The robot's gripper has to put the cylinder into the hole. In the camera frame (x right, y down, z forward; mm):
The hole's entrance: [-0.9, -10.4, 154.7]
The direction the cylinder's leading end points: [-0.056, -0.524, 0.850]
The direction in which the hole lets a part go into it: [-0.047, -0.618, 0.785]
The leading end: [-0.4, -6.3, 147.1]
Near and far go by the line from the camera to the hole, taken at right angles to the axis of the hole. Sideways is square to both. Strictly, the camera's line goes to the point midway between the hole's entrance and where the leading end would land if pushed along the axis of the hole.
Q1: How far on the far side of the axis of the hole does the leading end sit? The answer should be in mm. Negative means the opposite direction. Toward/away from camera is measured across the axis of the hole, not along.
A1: -1.5

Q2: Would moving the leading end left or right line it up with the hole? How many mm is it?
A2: left, 0.2 mm

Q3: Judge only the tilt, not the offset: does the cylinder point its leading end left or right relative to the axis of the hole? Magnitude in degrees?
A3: left, 1 deg

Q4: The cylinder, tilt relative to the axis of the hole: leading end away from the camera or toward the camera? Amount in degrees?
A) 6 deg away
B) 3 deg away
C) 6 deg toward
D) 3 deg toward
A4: A
